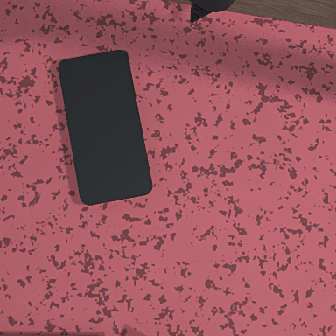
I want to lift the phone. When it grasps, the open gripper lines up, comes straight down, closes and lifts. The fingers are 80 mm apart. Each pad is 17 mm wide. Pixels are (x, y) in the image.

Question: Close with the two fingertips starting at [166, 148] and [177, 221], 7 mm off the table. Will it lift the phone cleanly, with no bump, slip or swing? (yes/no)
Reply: no
